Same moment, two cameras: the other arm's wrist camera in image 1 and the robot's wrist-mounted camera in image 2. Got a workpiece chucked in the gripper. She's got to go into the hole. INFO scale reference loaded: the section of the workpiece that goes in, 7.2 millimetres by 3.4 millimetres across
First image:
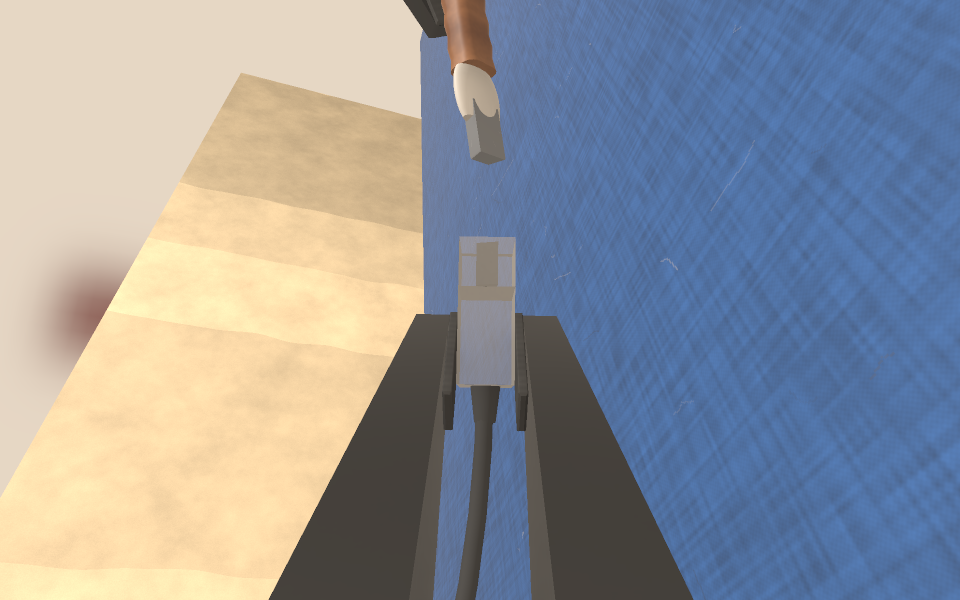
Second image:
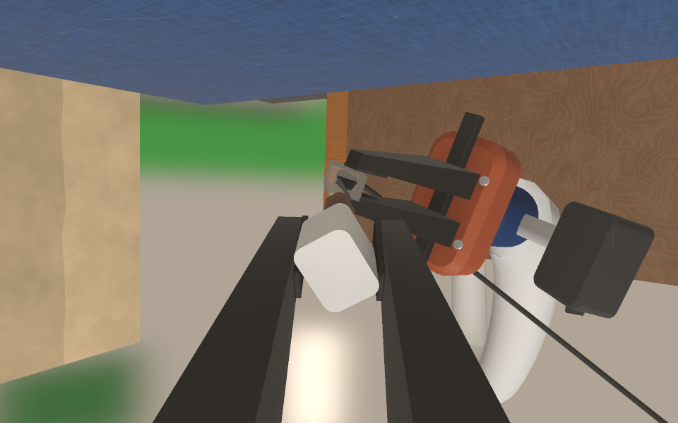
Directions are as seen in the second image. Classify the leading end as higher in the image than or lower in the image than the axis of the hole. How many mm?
Higher, 0.5 mm

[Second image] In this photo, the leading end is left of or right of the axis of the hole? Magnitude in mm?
Left, 2.7 mm

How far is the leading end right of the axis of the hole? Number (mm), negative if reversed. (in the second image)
-2.7

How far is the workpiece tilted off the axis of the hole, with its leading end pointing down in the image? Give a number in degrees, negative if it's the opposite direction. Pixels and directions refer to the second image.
-8

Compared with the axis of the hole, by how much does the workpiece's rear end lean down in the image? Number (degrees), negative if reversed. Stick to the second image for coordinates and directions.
+8

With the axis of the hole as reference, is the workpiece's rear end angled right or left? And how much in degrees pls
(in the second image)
Left, 3°

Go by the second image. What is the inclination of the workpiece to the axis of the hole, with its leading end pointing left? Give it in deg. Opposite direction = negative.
-3

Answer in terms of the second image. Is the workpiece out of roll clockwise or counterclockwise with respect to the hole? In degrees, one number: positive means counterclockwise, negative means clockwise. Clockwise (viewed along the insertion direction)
-41

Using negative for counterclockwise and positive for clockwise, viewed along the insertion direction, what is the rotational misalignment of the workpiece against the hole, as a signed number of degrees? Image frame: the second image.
+41°
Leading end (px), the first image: [486, 158]
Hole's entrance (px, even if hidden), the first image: [487, 247]
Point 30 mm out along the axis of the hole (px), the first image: [489, 88]
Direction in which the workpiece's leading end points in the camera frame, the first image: [0.14, 0.97, -0.19]
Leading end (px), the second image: [340, 189]
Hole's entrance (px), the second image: [345, 183]
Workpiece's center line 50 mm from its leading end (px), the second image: [337, 259]
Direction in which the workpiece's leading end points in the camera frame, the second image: [0.02, -0.33, 0.94]
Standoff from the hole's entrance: 17.5 mm
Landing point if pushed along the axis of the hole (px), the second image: [338, 182]
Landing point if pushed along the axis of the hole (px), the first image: [485, 251]
